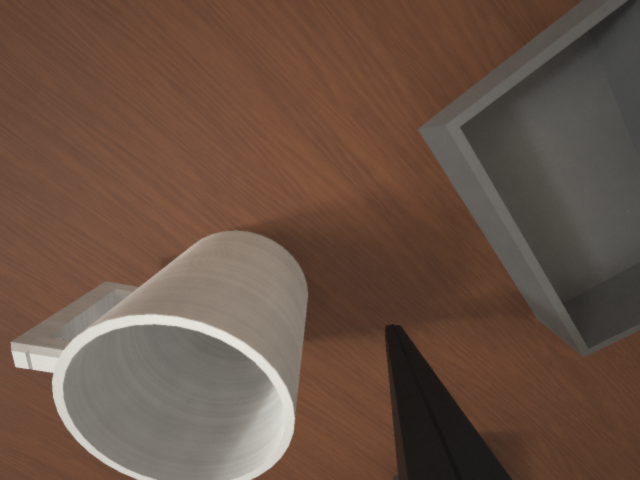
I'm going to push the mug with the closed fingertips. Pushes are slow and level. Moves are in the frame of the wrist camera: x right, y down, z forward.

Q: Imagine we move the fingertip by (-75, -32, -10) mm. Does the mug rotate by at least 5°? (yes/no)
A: yes

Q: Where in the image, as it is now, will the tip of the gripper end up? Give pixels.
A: (267, 278)

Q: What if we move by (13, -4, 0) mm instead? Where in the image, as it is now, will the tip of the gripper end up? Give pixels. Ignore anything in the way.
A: (413, 322)
